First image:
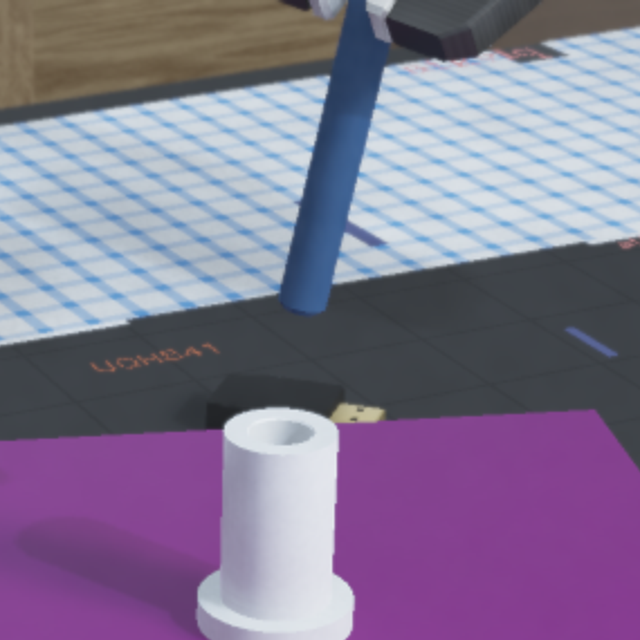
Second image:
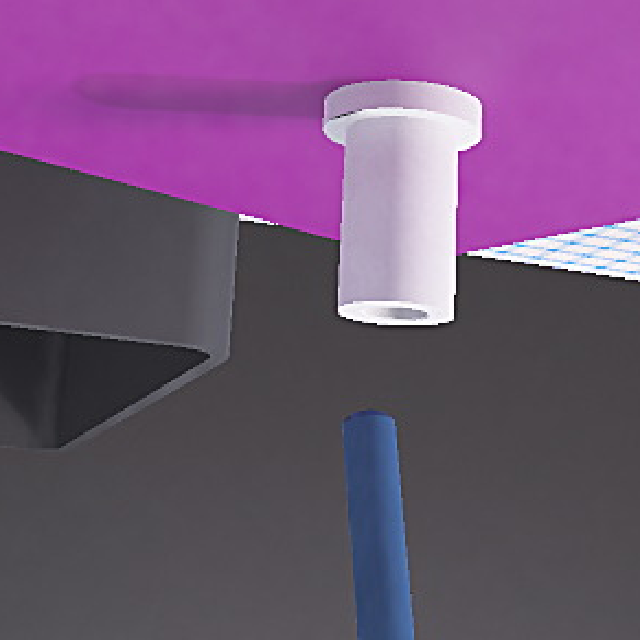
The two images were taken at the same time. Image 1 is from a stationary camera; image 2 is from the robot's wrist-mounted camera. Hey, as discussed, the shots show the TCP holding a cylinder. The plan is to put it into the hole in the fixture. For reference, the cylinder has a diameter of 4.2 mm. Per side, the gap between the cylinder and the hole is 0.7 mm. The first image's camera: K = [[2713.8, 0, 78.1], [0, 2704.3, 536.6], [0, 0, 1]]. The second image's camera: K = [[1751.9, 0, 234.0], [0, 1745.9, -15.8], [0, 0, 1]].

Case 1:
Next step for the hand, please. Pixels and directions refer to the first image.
Swing the cylinder's back end 11° to the left and 3° toward the viewer, pivoting on its leading end. Move the cylinder 1.3 mm to the left and 5.0 mm toward the viewer. Then slide it straight in.
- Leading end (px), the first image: [300, 309]
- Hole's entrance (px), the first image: [280, 431]
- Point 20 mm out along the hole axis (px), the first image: [288, 211]
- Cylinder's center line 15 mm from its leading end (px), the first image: [339, 144]
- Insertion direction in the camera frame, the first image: [0.00, 0.90, 0.44]
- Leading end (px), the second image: [367, 415]
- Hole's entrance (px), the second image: [395, 313]
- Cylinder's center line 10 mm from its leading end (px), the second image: [378, 542]
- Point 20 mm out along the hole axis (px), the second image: [385, 561]
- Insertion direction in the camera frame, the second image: [0.07, -0.92, 0.37]
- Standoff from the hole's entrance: 9.3 mm
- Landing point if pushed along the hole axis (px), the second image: [372, 300]
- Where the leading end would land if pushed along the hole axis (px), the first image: [296, 408]
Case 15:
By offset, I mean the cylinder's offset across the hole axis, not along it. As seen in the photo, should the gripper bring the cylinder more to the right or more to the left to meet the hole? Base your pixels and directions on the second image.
It should bring it more to the right.
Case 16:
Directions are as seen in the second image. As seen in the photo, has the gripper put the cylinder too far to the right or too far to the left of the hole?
It has put it too far to the left.
